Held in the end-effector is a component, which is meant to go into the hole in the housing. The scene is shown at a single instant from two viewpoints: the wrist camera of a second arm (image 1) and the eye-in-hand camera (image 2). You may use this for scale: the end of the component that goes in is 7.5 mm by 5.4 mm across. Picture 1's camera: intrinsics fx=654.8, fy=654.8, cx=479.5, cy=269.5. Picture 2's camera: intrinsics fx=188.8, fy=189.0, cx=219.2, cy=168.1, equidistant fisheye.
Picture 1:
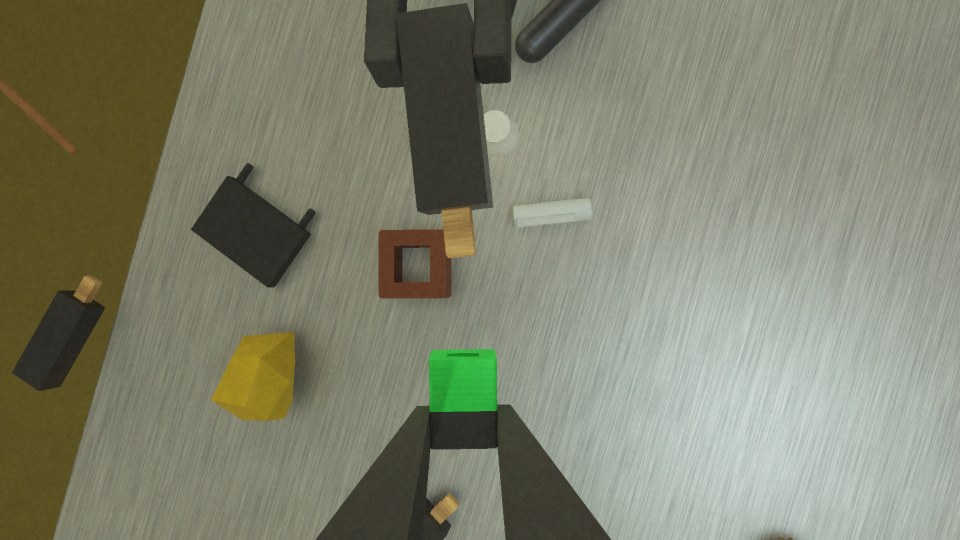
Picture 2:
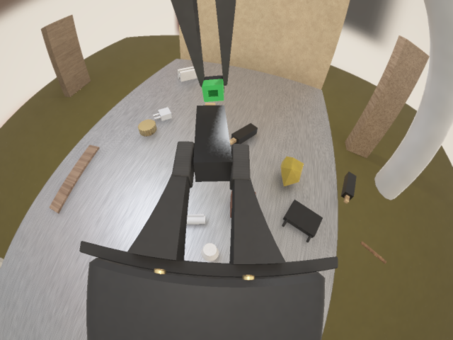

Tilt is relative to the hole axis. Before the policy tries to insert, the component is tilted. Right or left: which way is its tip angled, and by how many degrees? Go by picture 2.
Left, 6 degrees
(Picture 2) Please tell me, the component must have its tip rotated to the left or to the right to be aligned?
To the right.
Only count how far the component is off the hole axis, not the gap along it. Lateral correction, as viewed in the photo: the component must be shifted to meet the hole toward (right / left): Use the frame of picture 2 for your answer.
Right
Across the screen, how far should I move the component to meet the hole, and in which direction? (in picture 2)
0.8 mm to the right
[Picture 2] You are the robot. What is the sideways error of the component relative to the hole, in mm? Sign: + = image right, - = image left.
-0.8 mm
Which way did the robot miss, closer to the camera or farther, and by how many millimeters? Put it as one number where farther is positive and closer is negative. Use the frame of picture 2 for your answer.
-2.9 mm
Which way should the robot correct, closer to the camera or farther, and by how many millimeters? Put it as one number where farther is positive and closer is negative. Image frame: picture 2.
+2.9 mm
